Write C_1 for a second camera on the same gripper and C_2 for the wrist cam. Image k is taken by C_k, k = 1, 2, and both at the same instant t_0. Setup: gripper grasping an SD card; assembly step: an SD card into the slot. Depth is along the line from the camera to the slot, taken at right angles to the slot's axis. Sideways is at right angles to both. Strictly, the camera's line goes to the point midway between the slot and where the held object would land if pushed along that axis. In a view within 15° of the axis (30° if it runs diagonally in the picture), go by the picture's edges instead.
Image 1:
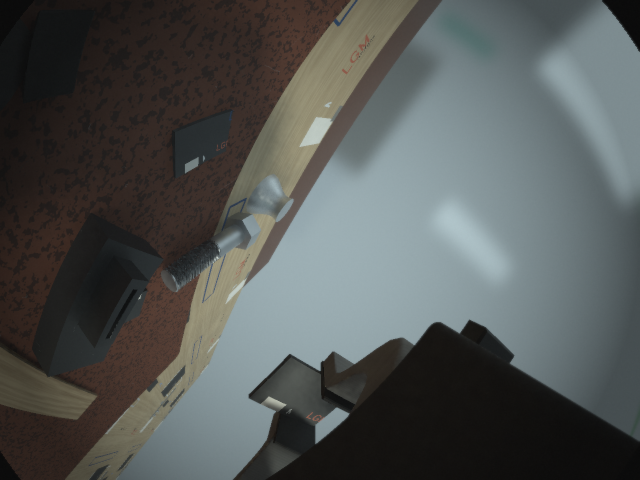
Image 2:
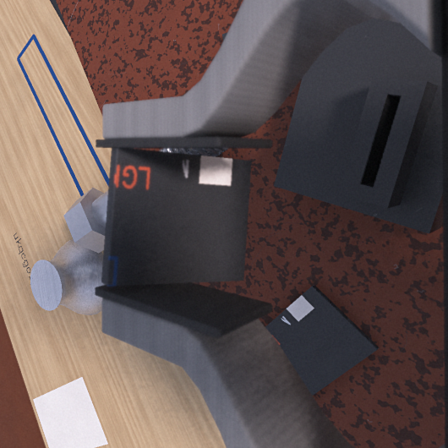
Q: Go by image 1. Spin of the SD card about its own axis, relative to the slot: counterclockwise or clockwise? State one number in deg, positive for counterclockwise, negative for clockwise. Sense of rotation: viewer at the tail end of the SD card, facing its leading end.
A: 13.0

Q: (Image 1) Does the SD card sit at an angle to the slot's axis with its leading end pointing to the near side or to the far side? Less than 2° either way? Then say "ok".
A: near side

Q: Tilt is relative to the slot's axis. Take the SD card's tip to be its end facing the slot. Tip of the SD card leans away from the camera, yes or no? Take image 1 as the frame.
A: No
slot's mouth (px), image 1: x=120, y=315
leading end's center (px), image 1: x=267, y=377
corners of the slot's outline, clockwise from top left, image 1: x=133, y=289, x=137, y=289, x=110, y=338, x=105, y=339
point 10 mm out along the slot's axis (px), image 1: x=136, y=334
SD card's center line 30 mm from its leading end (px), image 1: x=329, y=407
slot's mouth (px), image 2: x=380, y=141
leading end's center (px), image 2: x=244, y=219
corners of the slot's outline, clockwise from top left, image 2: x=387, y=94, x=400, y=95, x=372, y=187, x=360, y=184
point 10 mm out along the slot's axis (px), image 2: x=368, y=140
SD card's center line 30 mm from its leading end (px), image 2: x=118, y=215
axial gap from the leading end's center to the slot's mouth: 55 mm
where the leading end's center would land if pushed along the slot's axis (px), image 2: x=339, y=201
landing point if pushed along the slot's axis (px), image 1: x=151, y=277

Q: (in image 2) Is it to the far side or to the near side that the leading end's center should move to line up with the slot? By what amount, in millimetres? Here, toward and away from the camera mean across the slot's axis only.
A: near side, 12 mm

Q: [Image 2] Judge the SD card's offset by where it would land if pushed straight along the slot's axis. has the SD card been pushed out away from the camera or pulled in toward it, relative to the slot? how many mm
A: pushed out away from the camera, 12 mm

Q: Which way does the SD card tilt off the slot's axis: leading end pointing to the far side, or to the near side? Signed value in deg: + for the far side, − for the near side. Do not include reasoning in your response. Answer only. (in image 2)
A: -15.5

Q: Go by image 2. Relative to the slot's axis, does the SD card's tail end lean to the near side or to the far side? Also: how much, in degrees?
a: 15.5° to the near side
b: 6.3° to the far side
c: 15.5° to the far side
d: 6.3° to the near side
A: c
